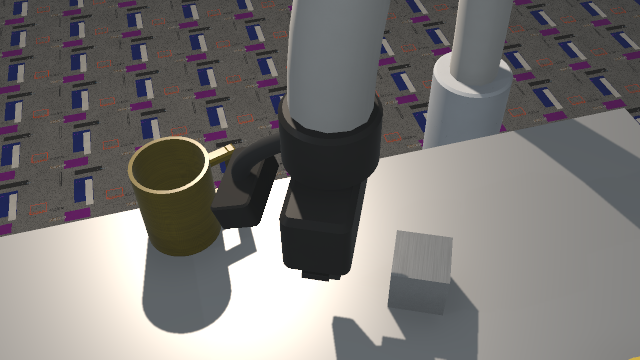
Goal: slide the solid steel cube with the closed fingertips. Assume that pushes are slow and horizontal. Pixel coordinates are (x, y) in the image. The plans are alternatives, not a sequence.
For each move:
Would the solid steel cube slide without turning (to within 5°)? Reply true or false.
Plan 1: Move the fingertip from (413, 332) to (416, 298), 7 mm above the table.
true
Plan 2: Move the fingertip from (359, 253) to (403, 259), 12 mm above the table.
false
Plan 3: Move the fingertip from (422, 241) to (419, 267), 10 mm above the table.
true
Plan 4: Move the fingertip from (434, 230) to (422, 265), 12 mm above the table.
true
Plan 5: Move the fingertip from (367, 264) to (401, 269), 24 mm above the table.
true
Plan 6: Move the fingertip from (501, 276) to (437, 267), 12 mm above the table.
false
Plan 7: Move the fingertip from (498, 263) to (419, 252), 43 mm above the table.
false
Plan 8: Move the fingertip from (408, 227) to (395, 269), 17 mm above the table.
false
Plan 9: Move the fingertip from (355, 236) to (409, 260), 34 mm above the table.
true
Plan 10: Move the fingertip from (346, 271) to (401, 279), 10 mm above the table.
true
